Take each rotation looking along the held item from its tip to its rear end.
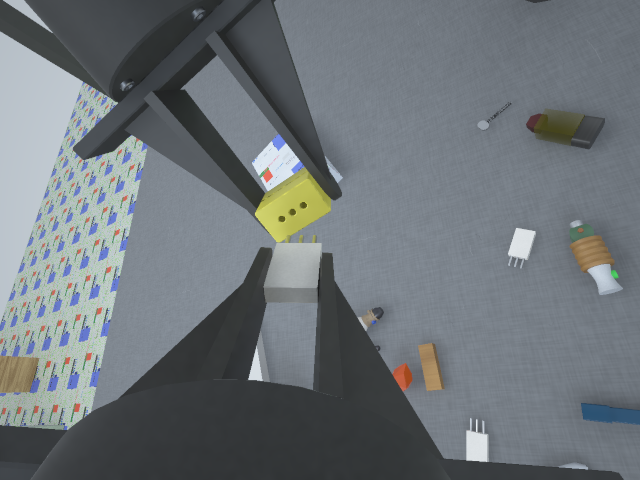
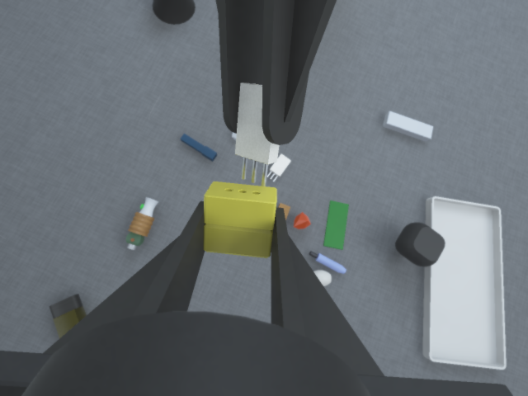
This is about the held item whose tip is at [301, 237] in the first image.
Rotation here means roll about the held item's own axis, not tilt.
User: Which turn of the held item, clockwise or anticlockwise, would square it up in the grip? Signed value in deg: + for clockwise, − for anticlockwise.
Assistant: -6
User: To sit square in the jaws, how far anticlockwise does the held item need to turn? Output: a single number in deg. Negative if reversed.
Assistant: 6
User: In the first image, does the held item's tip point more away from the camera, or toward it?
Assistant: Away
